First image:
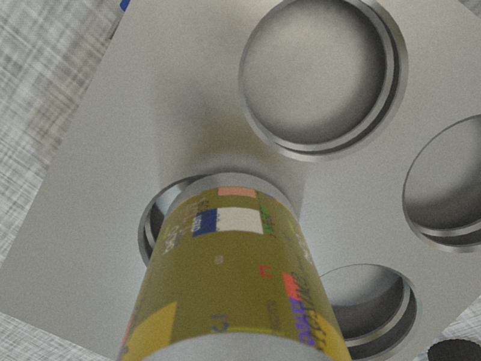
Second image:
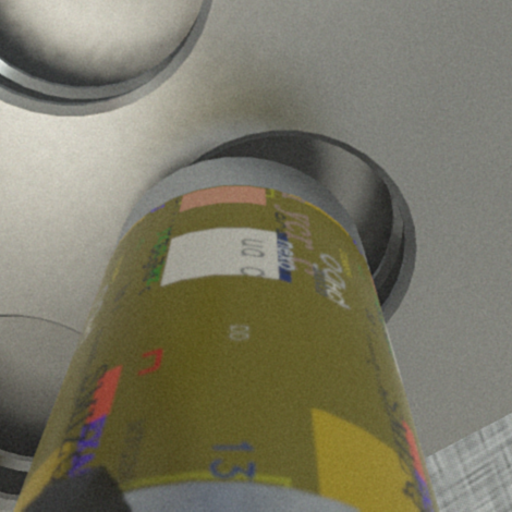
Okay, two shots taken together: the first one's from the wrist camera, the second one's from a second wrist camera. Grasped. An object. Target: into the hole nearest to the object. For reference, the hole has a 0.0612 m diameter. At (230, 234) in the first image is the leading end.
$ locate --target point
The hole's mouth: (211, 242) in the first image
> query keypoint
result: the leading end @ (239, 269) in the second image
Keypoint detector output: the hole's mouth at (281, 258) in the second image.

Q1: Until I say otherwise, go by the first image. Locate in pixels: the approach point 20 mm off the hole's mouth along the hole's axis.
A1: (208, 268)

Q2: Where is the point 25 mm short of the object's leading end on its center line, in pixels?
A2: (231, 266)

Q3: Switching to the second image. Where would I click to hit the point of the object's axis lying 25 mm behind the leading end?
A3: (237, 330)

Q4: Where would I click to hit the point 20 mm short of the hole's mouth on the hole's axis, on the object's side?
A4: (287, 302)

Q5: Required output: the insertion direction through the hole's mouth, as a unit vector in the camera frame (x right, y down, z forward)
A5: [-0.02, -0.38, 0.93]

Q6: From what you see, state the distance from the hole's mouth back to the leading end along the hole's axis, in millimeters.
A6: 3

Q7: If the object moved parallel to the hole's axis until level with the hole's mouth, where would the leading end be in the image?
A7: (239, 264)

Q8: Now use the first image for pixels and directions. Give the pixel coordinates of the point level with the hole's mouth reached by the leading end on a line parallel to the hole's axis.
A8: (230, 231)

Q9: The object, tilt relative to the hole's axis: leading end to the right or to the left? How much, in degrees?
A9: 1 degree left

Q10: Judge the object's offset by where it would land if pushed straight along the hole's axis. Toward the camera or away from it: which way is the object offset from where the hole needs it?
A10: Toward

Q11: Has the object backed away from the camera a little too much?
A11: No

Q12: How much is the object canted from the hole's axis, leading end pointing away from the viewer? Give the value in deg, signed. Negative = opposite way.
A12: 2

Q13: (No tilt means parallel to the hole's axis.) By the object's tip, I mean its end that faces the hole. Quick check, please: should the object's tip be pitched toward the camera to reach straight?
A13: Yes

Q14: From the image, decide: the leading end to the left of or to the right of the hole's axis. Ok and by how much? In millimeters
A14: 9 mm right

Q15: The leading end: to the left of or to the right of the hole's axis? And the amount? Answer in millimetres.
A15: 9 mm right

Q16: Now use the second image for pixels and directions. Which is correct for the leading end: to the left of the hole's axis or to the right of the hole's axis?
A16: left

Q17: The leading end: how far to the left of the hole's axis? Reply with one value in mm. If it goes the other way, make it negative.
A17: 10
